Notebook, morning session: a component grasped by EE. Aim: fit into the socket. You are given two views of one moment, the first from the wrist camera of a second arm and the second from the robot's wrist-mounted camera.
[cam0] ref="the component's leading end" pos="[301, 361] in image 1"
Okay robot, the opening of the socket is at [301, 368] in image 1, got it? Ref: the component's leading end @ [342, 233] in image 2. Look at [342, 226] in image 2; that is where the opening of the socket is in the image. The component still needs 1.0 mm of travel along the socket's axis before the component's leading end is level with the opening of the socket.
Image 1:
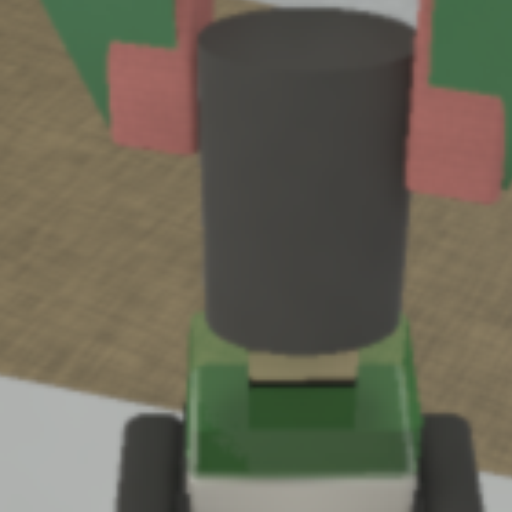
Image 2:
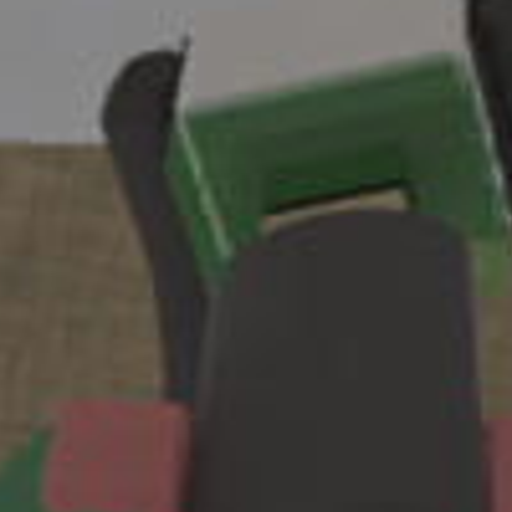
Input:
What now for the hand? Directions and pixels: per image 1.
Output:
It's lined up and straight, so guide it straight in.
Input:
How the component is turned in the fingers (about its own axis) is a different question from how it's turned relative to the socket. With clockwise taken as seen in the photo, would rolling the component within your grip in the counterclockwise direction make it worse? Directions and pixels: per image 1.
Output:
Yes
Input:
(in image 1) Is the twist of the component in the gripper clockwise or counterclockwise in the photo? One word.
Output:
counterclockwise
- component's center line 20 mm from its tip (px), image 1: [306, 206]
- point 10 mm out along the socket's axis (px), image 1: [303, 295]
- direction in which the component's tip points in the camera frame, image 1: [0.00, 0.74, 0.67]
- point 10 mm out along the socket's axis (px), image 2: [339, 300]
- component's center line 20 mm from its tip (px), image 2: [336, 392]
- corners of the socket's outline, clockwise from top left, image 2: [262, 208], [403, 178], [422, 243], [283, 271]
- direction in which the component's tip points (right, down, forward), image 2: [0.01, -0.48, 0.88]
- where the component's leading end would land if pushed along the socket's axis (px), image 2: [342, 225]
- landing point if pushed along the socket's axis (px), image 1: [301, 368]
